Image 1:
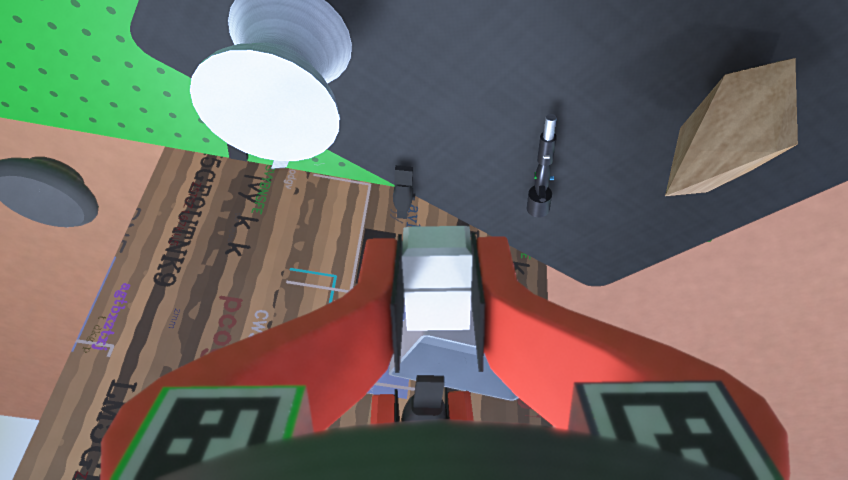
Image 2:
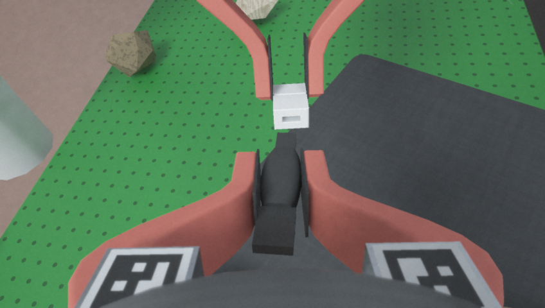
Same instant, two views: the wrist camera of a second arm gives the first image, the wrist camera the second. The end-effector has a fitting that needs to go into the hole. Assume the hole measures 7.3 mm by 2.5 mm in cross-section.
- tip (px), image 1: (430, 378)
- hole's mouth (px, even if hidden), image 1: (438, 315)
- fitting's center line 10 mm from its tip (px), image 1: (427, 400)
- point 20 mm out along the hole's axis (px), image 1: (438, 369)
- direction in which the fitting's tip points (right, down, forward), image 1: [0.08, -0.73, -0.67]
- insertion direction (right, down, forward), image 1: [-0.03, -0.77, -0.64]
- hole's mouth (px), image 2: (291, 119)
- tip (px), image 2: (287, 134)
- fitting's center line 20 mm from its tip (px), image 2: (282, 172)
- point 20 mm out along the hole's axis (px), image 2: (293, 147)
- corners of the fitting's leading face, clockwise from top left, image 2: (277, 132), (296, 132), (296, 137), (277, 136)
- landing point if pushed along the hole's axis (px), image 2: (285, 110)
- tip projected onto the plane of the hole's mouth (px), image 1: (429, 330)

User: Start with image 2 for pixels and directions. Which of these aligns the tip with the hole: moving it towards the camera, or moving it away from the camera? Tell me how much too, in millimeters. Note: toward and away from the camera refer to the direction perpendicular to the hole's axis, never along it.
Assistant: 4.5 mm away

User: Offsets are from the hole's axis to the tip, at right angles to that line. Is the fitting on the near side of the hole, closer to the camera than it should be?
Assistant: Yes

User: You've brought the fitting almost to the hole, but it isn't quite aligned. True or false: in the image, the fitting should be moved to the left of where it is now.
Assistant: False

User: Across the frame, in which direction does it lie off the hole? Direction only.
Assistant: left

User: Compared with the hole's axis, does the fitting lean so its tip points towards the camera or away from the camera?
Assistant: towards

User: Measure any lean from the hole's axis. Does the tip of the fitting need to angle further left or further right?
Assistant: Further left

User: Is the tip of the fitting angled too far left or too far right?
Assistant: Too far right

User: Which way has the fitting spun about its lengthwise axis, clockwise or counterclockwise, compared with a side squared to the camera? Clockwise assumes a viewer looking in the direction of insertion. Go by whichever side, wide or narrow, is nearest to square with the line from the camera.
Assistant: counterclockwise

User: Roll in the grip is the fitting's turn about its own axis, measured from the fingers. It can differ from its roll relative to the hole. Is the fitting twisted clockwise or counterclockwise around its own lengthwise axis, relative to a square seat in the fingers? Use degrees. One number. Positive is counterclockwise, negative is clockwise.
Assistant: +0.2
